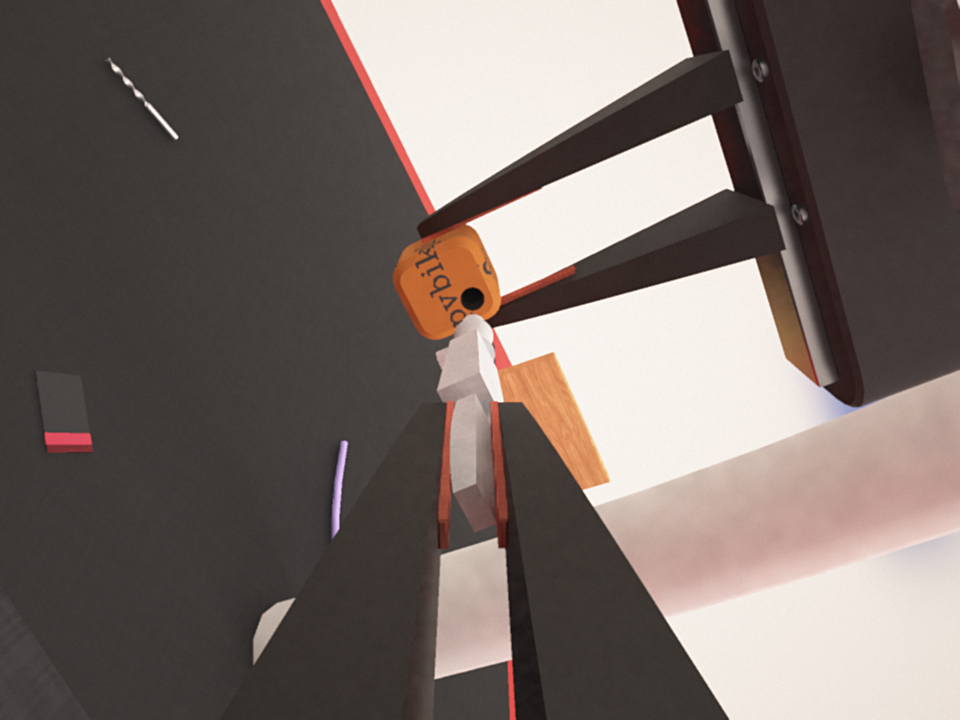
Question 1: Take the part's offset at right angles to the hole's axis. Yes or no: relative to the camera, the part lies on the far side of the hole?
Yes
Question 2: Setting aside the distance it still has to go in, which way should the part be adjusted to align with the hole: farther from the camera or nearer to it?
Nearer
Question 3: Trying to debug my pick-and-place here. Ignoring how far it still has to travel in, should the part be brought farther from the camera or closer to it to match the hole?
Closer
